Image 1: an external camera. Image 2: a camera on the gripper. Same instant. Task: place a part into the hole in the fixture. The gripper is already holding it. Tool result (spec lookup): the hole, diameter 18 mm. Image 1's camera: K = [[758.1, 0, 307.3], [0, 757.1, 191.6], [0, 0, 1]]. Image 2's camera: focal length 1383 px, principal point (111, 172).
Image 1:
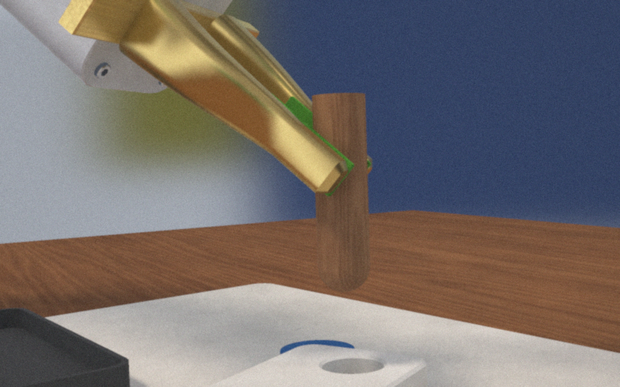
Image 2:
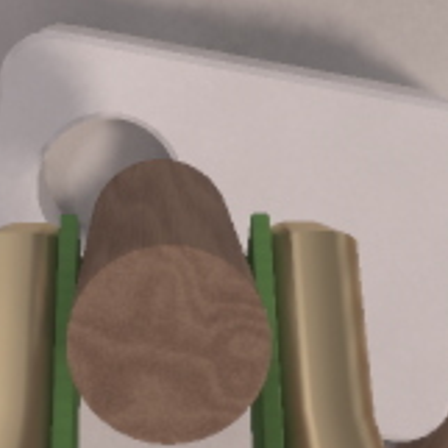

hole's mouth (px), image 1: (352, 364)
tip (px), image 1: (344, 291)
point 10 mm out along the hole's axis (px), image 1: (351, 329)
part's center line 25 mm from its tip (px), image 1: (341, 202)
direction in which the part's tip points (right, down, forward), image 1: [0.03, 1.00, 0.05]
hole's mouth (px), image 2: (107, 189)
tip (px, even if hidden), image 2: (159, 216)
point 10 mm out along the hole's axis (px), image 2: (105, 201)
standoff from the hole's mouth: 22 mm
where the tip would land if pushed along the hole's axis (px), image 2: (157, 186)
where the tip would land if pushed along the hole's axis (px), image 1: (347, 370)
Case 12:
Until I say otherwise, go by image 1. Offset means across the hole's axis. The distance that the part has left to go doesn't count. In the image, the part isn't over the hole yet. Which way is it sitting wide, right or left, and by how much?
Left, 2 mm
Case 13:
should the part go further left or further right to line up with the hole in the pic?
further right
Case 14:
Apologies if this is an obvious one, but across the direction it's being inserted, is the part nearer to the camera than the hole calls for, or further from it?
nearer
